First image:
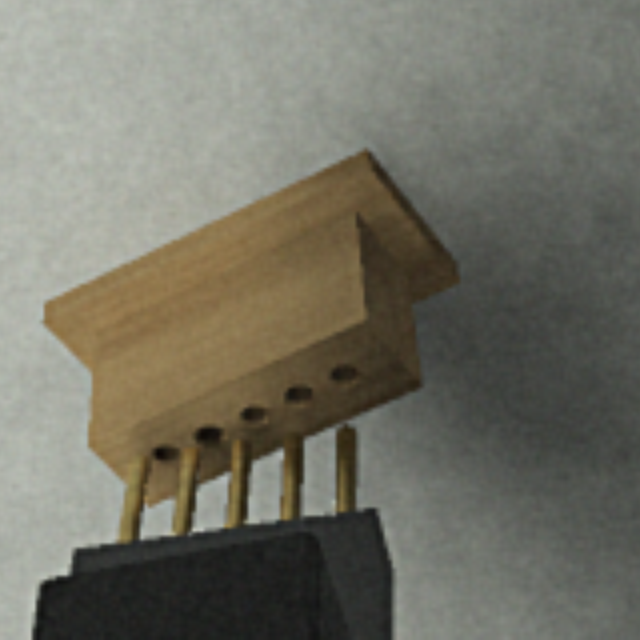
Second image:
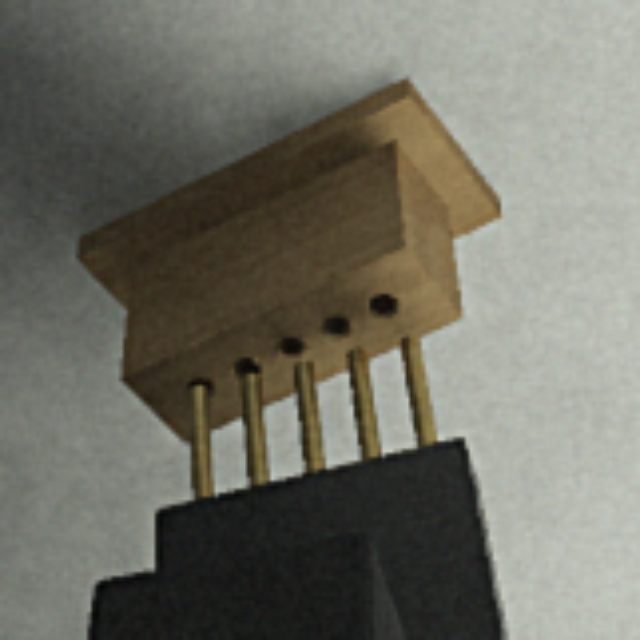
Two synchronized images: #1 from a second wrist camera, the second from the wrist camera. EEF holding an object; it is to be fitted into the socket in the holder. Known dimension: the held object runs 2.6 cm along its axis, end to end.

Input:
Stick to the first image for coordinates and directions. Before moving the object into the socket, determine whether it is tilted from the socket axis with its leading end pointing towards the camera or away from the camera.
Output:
Away
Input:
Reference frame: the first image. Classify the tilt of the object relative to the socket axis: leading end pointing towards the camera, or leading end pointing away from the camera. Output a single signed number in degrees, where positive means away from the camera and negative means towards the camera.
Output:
+7
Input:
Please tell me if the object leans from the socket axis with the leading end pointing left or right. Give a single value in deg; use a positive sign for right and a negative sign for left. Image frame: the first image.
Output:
+5
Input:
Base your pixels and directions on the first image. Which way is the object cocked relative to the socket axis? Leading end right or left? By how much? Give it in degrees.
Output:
5 degrees right
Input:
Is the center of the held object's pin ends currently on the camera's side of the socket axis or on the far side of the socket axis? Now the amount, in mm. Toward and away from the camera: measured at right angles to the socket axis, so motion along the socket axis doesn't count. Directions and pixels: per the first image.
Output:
0 mm
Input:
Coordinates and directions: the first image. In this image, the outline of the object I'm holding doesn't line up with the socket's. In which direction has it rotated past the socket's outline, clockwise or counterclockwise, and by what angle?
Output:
Clockwise, 18°.
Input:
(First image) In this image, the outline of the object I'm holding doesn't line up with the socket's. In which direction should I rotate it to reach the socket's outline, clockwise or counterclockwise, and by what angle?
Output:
Counterclockwise, 18°.
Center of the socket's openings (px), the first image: [254, 416]
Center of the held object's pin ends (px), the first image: [242, 447]
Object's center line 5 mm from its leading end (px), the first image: [235, 535]
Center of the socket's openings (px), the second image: [290, 348]
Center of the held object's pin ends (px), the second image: [303, 367]
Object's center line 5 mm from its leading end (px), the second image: [315, 469]
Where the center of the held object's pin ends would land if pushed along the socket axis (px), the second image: [303, 342]
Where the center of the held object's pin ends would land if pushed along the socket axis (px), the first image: [242, 422]
